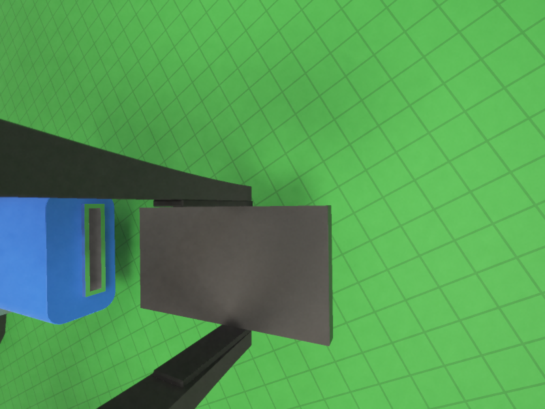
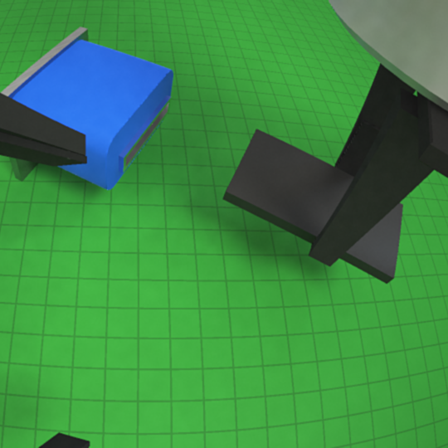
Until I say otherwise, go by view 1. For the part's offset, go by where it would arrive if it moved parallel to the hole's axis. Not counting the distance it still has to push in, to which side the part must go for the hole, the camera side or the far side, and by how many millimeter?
To the far side, 7.0 mm.
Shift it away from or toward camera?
Away
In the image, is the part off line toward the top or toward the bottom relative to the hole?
Toward the bottom
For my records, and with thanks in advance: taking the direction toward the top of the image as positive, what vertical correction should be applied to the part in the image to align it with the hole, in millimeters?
+1.5 mm
